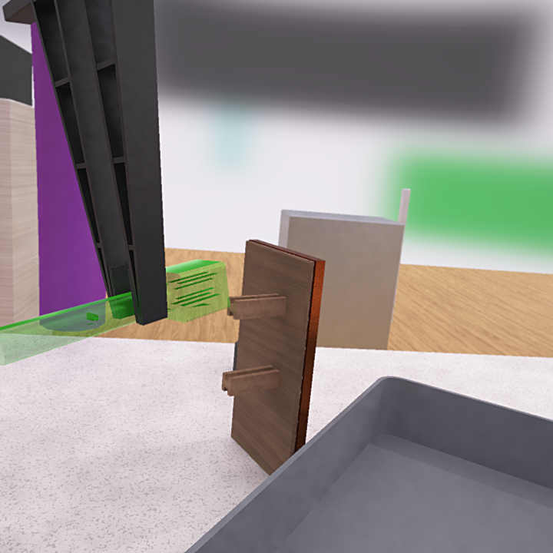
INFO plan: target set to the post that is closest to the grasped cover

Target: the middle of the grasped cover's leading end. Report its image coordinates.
(213, 282)
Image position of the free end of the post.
(231, 308)
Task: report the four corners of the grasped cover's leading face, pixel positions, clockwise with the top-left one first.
(195, 259), (225, 261), (231, 307), (201, 302)
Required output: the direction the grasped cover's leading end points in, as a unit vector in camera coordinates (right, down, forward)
[0.68, -0.22, 0.70]
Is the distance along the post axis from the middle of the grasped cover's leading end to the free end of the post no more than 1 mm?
No
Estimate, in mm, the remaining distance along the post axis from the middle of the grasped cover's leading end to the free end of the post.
10 mm
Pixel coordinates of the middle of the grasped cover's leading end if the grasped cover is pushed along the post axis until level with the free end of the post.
(234, 281)
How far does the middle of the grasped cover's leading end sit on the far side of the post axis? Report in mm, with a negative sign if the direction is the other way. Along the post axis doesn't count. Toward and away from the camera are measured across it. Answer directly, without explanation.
-4
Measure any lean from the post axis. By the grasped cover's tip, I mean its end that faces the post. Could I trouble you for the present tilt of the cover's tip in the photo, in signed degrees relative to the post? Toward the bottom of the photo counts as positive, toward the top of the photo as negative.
-11°
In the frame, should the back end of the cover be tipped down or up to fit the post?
up
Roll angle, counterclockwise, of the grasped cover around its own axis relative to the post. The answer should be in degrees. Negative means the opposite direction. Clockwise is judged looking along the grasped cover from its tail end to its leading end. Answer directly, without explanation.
7
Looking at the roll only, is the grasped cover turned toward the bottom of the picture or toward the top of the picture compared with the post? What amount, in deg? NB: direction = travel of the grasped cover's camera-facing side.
7° up
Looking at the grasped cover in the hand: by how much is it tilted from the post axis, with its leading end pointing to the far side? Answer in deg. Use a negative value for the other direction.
12
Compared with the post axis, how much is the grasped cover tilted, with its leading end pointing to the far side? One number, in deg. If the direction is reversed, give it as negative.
12
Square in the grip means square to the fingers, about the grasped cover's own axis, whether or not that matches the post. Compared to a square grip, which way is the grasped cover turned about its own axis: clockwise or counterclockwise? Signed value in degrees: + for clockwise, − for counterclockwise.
0
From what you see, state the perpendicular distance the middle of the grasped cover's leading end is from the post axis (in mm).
12
